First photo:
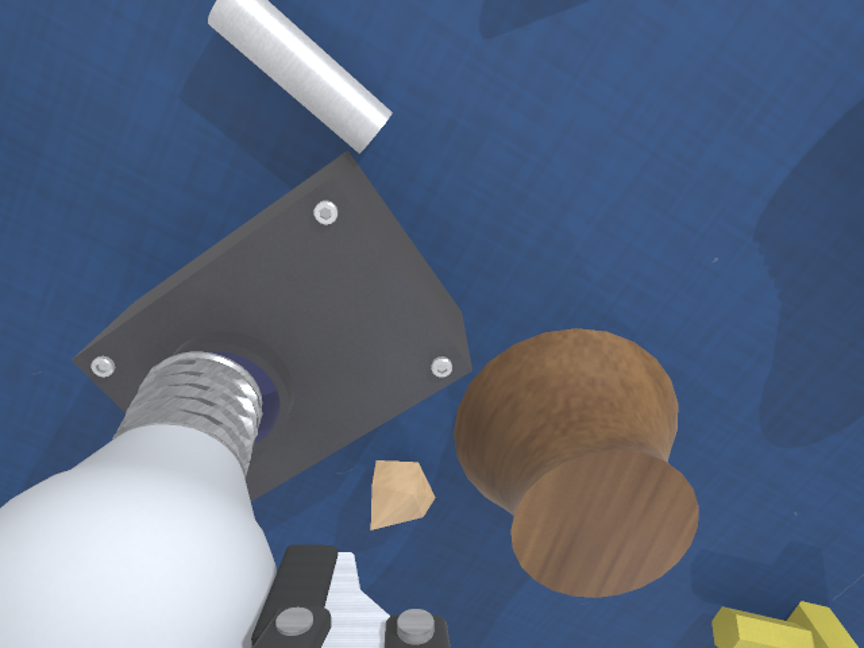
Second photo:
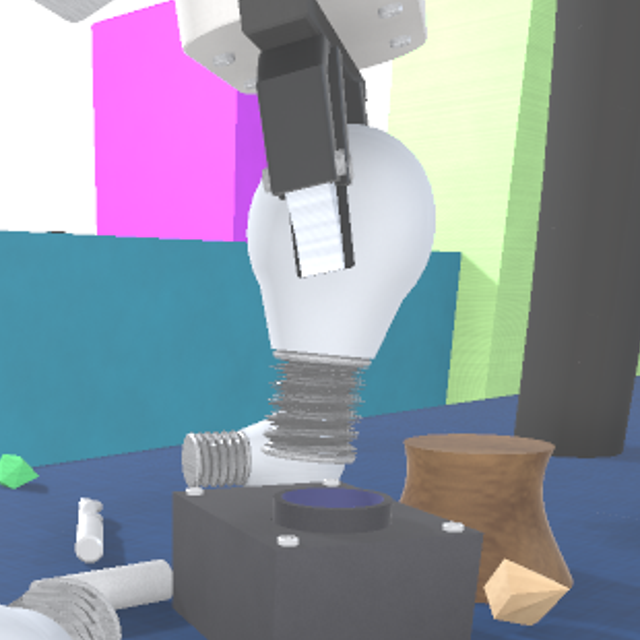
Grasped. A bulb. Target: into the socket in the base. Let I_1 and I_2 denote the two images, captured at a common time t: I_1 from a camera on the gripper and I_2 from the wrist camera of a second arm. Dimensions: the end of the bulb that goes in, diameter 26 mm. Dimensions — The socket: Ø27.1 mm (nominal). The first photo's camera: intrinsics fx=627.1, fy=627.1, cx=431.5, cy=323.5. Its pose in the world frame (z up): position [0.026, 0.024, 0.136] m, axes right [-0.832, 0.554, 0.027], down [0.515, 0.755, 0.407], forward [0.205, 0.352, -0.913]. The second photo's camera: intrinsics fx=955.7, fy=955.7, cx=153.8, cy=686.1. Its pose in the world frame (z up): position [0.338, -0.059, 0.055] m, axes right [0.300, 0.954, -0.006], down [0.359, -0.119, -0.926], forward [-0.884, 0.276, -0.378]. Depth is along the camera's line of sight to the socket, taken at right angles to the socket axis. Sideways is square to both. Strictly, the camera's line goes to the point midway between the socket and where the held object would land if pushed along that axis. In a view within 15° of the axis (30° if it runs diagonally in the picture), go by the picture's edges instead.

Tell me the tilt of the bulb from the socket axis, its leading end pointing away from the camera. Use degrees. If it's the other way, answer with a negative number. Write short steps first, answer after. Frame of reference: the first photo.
If it were straight, the bulb would be seen about 35° from end-on
It's seen about 38° from end-on
Its back end leans 38 - 35 = 3° further from the camera, so its leading end points nearer to the camera
So: -3
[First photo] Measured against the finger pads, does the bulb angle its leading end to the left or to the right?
Left
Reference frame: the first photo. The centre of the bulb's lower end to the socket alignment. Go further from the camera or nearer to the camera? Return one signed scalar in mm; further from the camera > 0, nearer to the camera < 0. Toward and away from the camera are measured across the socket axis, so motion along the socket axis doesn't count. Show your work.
The first photo: leading end at (204, 398), socket at (222, 402)
The second photo: leading end at (307, 457), socket at (332, 497)
Let g be the gap along the axis, d the offset away from the first photo's camera, and s the offset to the right in the first photo
s ≈ -3.9 mm
In the first photo it looks 0.9 mm out along the axis: 0.57 g + 0.82 d + 0.02 s = 0.9
In the second photo it looks 10.3 mm out along the axis: 0.98 g - 0.12 d + 0.15 s = 10.3
Solving: g = 10.4 mm, d = -6.0 mm
So: 6.0
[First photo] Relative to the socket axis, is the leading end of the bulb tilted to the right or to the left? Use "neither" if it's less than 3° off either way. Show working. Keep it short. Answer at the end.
Leading end at (204, 398)
50 mm back along its center line: (128, 592)
If it were straight, that would be at (101, 573)
The difference has a component of 33.3 px to the right
At about 6.99 px/mm, that's 33.3 / 6.99 = 4.8 mm
Its back end leans asin(4.8 / 50) = 6° that way, so its leading end points to the left
So: Left
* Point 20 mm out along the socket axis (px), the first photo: (196, 451)
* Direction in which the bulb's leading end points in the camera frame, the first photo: [-0.09, -0.48, 0.87]
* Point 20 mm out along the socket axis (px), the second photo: (337, 420)
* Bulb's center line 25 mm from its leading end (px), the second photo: (321, 357)
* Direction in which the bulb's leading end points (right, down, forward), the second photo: [-0.09, 0.93, 0.34]
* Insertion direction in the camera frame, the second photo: [0.01, 0.93, 0.38]
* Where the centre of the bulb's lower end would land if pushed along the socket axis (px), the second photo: (305, 496)
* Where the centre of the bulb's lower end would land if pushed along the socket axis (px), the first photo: (218, 375)
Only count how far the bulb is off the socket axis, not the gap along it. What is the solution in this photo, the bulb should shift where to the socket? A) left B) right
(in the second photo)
B
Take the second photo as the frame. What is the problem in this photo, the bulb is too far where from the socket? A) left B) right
A
